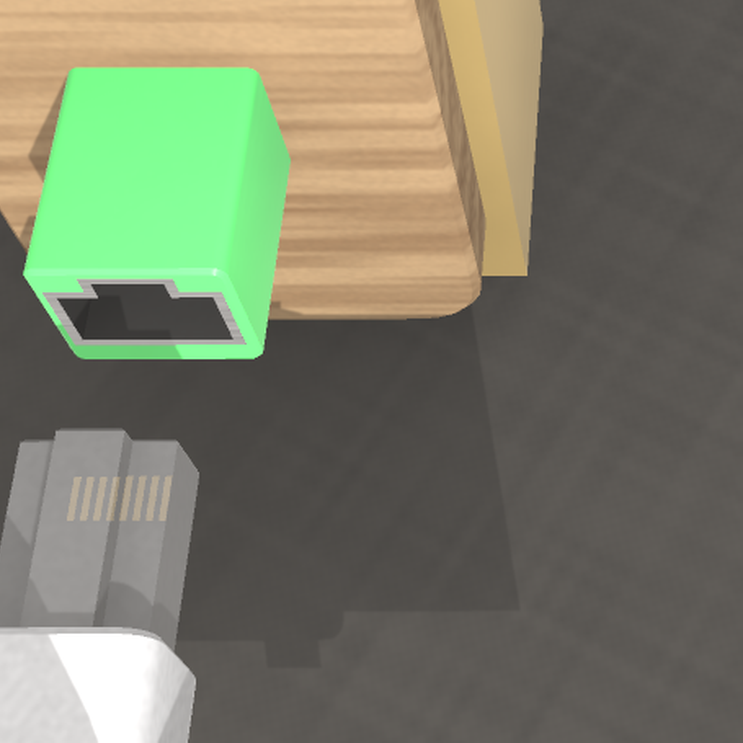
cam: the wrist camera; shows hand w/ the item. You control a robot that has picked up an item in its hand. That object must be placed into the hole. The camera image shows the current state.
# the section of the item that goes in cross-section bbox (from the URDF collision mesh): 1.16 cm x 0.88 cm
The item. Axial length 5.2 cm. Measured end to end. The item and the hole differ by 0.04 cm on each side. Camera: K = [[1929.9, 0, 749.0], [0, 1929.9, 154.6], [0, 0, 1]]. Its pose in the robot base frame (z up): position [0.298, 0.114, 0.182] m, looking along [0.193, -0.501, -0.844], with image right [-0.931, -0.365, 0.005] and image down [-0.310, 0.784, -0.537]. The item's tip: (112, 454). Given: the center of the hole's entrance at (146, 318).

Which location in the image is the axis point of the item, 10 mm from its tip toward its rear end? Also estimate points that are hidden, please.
(90, 584)
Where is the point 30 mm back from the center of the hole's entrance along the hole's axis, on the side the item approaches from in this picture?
(79, 689)
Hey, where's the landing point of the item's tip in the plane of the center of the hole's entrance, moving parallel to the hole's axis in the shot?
(140, 301)
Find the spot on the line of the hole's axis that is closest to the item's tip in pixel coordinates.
(119, 470)
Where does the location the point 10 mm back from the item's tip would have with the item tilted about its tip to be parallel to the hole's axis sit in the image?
(88, 582)
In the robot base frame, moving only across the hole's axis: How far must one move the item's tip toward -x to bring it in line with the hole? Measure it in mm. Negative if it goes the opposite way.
-0.3
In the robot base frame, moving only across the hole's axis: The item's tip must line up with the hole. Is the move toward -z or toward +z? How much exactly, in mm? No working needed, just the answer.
3.0 mm -z
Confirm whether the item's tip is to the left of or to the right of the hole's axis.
Left
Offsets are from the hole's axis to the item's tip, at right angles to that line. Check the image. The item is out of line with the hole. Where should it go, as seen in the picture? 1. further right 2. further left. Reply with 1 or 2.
1
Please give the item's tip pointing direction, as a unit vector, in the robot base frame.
[0.37, -0.93, 0.05]
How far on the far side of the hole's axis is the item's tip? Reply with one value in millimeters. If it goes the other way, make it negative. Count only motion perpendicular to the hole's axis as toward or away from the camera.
-2.9
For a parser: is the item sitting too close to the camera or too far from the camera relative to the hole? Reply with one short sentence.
It is too close to the camera.
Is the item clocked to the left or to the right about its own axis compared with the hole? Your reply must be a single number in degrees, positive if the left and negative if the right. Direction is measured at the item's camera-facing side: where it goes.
0
